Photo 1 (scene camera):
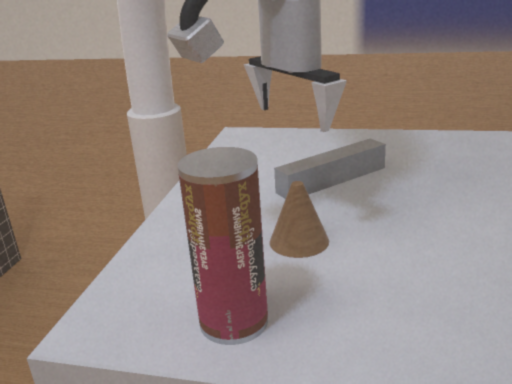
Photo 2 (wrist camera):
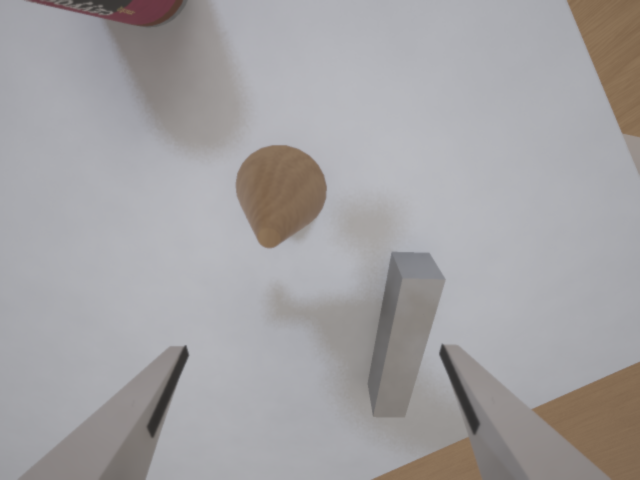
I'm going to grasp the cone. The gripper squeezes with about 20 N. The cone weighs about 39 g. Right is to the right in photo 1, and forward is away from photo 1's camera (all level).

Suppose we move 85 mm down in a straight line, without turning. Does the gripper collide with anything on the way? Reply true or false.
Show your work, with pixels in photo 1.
Path of the gripper's tip: (292, 119) to (295, 202)
Height above the table: 115 mm to 30 mm
Nothing is in the way.
Answer: false
